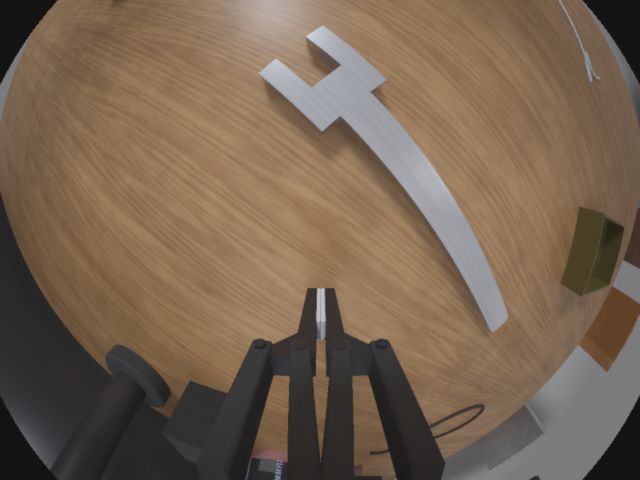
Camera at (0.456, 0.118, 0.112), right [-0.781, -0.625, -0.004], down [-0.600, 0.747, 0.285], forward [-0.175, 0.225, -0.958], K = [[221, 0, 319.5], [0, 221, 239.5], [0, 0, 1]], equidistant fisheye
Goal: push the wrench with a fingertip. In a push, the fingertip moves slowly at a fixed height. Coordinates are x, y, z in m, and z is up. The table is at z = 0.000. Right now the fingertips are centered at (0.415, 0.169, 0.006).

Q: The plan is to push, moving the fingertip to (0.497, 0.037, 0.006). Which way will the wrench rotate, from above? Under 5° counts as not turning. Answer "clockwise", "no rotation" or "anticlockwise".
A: clockwise

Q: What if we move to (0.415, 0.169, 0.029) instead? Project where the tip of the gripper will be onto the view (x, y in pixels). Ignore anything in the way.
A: (320, 321)
